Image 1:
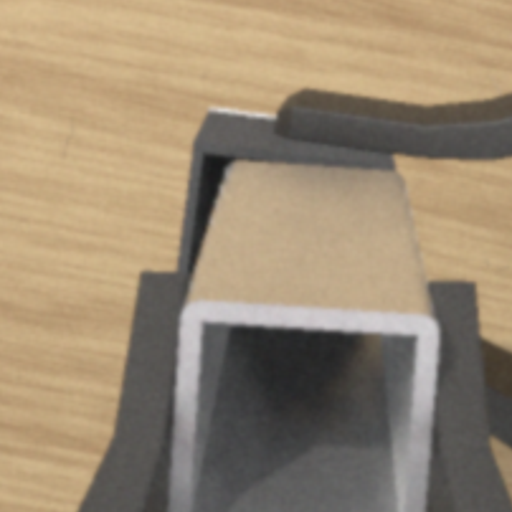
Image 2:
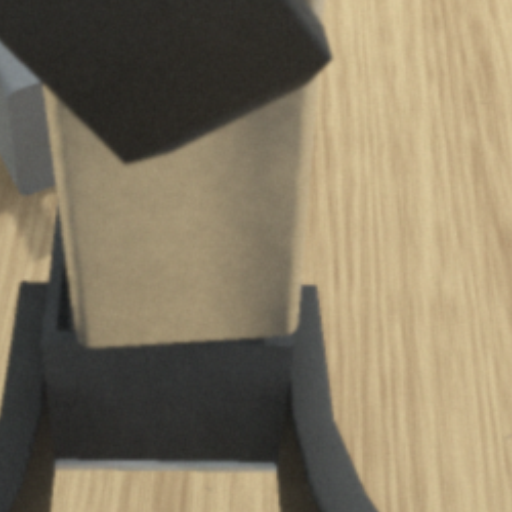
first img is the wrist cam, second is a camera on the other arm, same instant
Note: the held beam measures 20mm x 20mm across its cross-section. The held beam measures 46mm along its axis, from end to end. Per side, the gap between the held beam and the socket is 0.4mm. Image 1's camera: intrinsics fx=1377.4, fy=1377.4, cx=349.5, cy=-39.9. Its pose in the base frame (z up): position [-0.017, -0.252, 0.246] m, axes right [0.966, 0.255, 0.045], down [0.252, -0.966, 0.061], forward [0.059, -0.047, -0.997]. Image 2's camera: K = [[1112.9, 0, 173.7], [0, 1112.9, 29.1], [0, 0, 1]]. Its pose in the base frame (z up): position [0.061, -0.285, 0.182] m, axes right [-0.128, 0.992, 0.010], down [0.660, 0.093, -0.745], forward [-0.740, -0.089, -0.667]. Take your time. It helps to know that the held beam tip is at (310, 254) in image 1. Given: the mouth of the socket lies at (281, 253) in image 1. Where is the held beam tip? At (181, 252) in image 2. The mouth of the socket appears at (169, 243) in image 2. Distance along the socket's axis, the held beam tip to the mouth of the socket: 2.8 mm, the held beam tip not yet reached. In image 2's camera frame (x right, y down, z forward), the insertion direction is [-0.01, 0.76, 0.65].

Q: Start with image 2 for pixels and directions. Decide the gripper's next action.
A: Turn the held beam 4° clockwise, as seen from its back end. Shift the held beam 1.2 mm left and 3.2 mm away from the camera. Then guide it straight in.

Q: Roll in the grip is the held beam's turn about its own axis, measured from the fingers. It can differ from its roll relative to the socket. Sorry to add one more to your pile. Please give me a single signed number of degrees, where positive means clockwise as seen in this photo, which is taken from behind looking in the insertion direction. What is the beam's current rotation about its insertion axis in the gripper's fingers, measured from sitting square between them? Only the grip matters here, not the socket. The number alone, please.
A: 2

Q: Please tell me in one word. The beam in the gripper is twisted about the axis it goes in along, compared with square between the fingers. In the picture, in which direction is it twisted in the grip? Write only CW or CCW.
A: CW

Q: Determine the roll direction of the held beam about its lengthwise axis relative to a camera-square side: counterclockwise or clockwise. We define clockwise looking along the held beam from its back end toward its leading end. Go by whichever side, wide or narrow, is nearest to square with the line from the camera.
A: counterclockwise
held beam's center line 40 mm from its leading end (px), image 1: (304, 399)
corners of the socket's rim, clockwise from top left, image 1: (202, 152), (384, 176), (359, 354), (179, 331)
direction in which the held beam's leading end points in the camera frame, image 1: [-0.01, -0.09, 1.00]
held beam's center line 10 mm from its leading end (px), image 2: (179, 181)
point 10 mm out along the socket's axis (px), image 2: (170, 175)
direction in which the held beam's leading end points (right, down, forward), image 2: [0.02, 0.76, 0.65]
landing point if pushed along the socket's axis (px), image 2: (180, 270)
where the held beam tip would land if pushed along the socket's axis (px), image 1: (311, 247)
